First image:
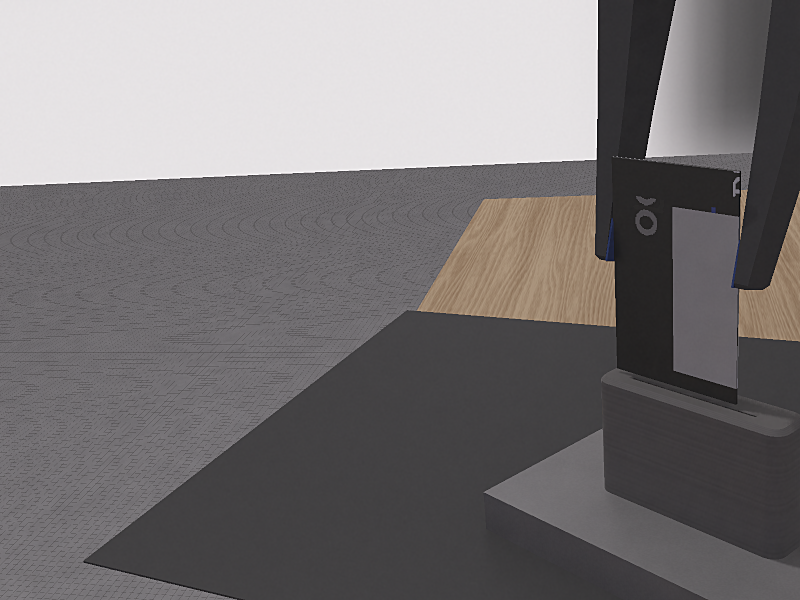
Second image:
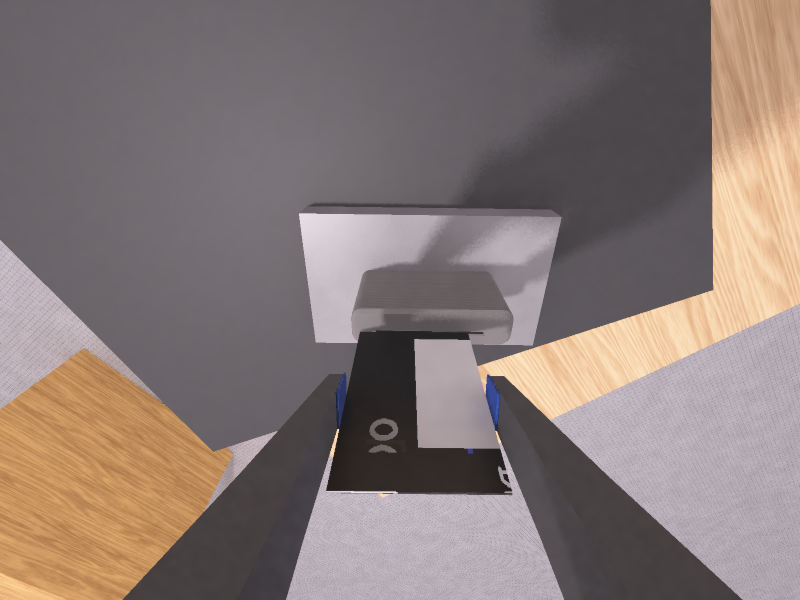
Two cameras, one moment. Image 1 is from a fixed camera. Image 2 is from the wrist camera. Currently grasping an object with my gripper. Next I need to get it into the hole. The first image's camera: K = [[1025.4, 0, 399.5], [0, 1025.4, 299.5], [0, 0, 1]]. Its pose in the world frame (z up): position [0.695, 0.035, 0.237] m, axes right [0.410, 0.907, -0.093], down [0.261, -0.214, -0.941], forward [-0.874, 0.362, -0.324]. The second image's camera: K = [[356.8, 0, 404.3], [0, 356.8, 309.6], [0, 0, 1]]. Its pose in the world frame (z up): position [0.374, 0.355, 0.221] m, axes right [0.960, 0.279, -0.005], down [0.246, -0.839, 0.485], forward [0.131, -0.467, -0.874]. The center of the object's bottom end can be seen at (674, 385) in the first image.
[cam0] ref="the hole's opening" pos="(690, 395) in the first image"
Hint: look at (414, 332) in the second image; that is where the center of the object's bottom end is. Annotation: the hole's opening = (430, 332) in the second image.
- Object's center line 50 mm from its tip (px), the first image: (673, 260)
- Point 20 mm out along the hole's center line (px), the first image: (690, 345)
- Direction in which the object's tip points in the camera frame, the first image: [0.09, 0.94, 0.32]
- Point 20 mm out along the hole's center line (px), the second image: (432, 356)
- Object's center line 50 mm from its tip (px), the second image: (416, 404)
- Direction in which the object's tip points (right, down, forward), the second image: [0.00, -0.49, 0.87]
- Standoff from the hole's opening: 1.4 mm
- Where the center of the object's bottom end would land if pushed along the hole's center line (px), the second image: (413, 331)
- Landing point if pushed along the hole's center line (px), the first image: (674, 388)
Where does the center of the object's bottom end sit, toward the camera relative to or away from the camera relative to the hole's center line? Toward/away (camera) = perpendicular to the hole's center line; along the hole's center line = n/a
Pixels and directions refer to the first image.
Away
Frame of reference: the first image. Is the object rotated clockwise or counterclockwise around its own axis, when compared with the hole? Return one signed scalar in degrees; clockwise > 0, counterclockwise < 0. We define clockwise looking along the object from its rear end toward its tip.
0
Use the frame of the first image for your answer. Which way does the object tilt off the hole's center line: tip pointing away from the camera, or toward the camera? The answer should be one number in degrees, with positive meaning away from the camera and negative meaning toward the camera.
0
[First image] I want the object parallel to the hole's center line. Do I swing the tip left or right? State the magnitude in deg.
0°
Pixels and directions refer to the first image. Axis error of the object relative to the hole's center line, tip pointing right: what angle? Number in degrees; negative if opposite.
0
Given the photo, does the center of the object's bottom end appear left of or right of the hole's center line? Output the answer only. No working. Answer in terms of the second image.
Left
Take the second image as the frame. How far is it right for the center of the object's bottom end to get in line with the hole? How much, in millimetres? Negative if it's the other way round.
8.0
